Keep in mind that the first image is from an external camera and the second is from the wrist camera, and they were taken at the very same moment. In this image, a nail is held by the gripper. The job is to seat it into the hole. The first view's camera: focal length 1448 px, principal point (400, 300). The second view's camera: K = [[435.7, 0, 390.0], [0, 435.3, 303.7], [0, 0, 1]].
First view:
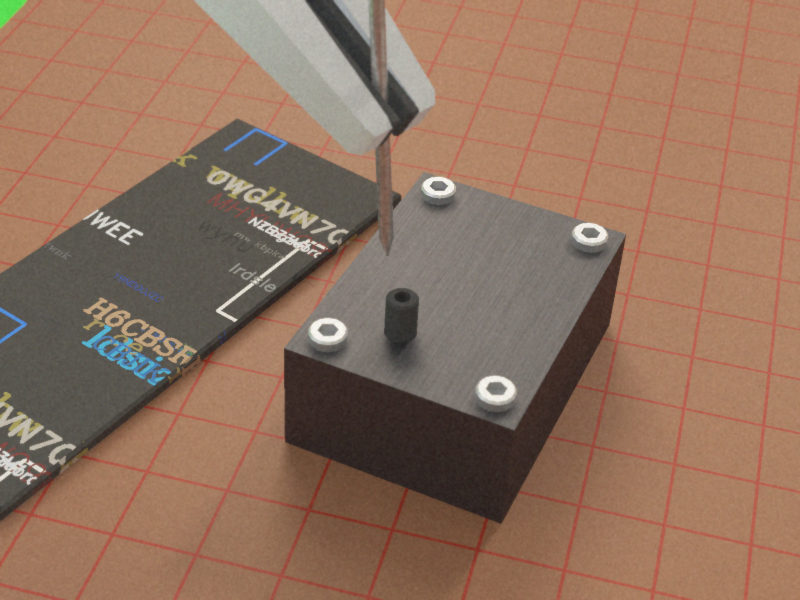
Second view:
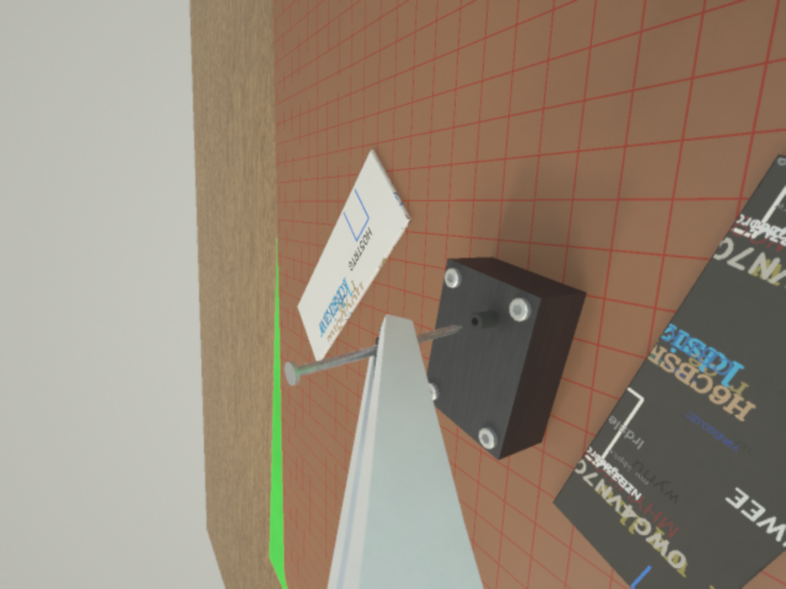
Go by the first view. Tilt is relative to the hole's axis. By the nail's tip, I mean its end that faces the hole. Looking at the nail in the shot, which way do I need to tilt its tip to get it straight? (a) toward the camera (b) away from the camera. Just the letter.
b
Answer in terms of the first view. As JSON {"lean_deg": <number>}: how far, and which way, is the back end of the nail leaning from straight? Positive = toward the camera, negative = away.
{"lean_deg": -4}
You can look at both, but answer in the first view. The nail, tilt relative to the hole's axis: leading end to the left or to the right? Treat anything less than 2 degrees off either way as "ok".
right
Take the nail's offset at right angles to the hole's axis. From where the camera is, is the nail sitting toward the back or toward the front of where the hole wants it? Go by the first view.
back
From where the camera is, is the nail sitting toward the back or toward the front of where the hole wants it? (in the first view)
back
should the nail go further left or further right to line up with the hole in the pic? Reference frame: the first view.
further right
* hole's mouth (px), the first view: (402, 297)
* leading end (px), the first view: (387, 255)
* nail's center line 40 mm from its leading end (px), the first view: (377, 33)
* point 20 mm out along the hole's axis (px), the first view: (408, 201)
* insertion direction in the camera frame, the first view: [-0.04, 0.76, 0.65]
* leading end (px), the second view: (462, 326)
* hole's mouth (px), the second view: (474, 321)
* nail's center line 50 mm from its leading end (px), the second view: (314, 367)
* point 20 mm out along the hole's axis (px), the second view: (424, 329)
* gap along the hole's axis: 8.2 mm
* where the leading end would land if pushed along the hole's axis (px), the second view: (481, 323)
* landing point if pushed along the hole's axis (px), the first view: (385, 293)
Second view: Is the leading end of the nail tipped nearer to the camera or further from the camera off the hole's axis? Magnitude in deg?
further, 4 degrees
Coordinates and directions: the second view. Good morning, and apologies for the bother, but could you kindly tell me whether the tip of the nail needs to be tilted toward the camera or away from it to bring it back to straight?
Toward
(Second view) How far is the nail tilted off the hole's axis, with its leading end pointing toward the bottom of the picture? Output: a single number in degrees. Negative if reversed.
-4
